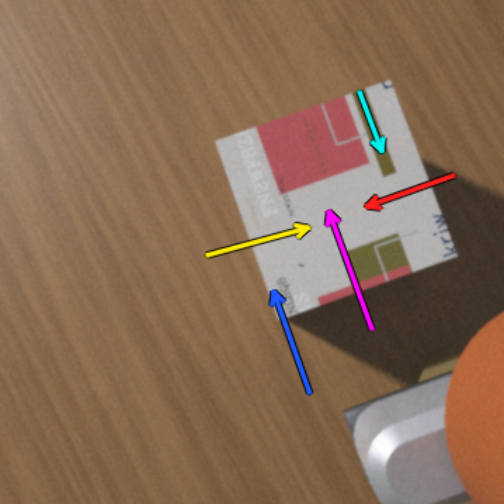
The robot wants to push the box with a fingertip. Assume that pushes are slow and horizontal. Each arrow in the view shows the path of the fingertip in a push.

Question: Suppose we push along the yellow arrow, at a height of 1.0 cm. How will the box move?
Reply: It slides along with almost no turn.
